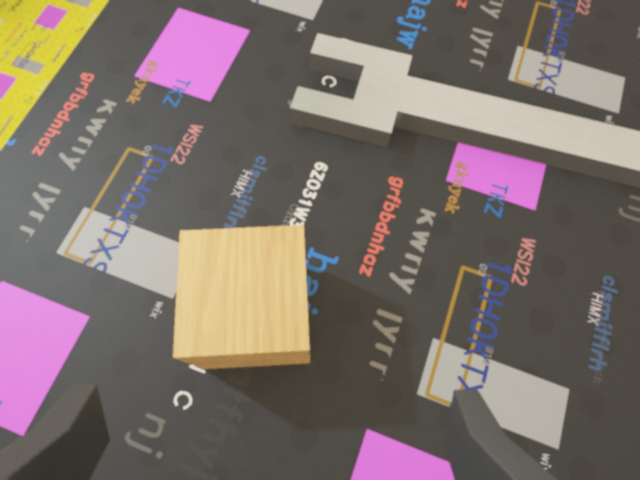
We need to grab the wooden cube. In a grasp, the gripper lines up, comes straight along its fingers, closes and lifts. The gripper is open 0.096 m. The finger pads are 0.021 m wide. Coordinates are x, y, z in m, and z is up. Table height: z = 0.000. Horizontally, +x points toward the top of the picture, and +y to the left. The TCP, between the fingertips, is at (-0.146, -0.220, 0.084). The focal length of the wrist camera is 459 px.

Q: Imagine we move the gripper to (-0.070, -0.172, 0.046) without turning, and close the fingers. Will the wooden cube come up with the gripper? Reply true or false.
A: false

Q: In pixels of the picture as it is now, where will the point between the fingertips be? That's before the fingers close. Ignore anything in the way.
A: (171, 218)

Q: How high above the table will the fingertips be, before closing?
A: 0.046 m

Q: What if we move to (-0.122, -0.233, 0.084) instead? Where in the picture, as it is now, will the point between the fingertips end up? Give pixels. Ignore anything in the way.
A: (322, 329)

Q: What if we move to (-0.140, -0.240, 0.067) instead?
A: (342, 394)

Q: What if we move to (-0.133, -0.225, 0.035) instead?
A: (299, 377)
